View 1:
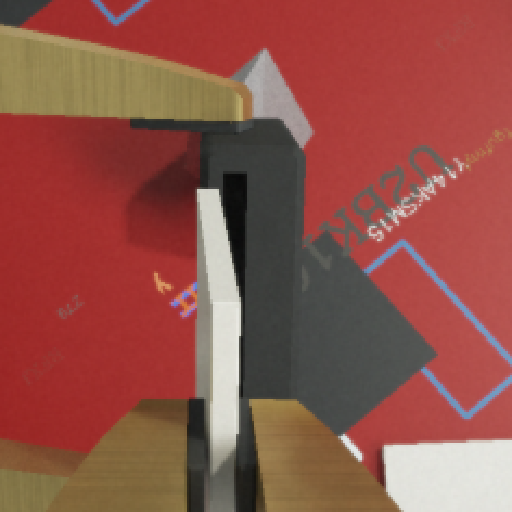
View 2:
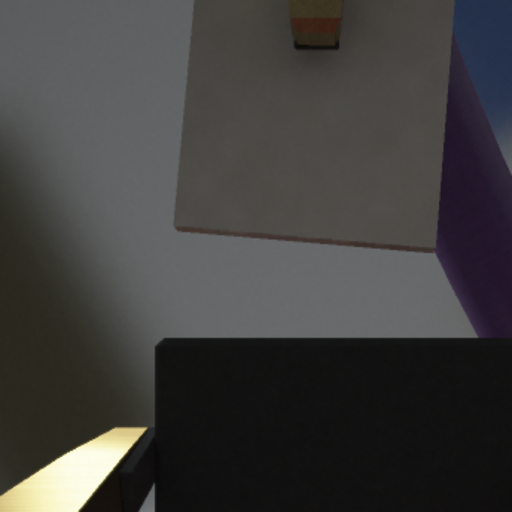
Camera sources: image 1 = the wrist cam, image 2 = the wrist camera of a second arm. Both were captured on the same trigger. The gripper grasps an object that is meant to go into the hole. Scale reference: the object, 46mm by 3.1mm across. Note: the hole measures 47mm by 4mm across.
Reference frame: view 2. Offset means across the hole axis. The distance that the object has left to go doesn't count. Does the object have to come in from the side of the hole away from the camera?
No
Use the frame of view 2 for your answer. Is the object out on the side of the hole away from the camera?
No
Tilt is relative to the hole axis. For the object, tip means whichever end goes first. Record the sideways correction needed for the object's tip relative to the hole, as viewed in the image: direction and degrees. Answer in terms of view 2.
Right, 5°
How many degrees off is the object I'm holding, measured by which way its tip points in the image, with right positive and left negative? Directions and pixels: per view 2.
-5°
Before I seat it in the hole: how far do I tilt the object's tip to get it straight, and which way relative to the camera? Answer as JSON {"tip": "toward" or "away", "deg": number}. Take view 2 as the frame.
{"tip": "away", "deg": 2}
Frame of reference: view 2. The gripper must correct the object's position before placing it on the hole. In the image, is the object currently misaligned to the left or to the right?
To the left
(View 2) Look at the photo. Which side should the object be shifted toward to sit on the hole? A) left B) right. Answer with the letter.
B
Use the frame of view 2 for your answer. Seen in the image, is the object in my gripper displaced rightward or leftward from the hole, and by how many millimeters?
Leftward, 1.2 mm
